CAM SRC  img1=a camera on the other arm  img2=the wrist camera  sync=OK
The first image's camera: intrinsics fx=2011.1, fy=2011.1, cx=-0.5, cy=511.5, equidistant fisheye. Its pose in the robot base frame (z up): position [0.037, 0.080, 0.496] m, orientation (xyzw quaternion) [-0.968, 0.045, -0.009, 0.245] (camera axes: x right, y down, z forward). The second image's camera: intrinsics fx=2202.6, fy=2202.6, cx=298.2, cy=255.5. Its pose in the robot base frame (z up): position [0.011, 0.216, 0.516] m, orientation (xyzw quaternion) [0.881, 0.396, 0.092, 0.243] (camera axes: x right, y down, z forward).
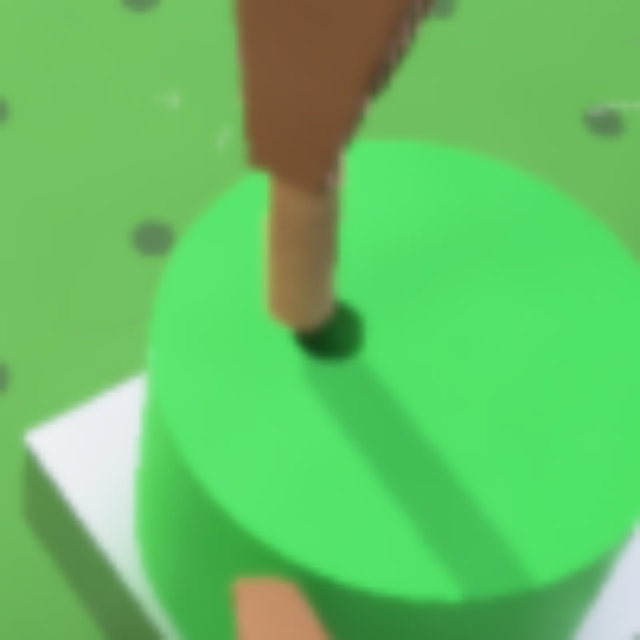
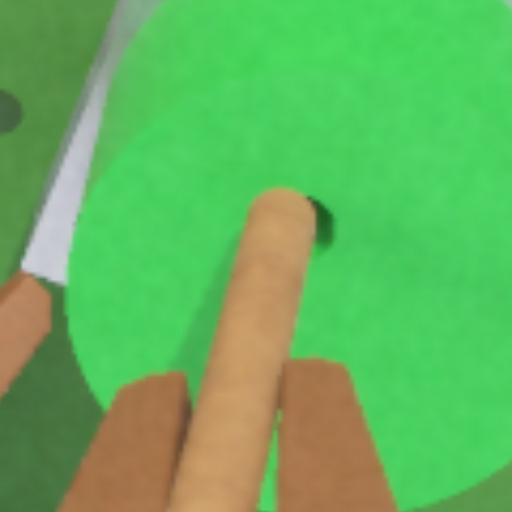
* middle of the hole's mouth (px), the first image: (328, 329)
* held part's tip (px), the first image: (299, 300)
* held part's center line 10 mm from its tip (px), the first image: (304, 219)
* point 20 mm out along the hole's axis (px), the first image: (368, 160)
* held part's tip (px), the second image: (282, 220)
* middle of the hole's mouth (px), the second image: (296, 229)
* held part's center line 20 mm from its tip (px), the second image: (250, 353)
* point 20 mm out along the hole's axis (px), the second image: (287, 377)
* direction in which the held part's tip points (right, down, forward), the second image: [0.10, -0.44, 0.89]
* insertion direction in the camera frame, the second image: [0.03, -0.50, 0.86]
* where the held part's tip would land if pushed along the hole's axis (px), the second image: (283, 201)
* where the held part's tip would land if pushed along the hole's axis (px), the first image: (294, 322)
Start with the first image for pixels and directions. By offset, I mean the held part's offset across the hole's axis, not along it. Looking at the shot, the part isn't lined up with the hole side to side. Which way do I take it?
Right
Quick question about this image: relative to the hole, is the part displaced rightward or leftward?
It's displaced leftward.
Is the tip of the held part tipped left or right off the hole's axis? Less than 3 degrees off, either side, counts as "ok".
right
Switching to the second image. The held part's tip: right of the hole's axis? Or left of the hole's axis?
left
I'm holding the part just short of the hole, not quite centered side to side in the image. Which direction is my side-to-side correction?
Rightward.
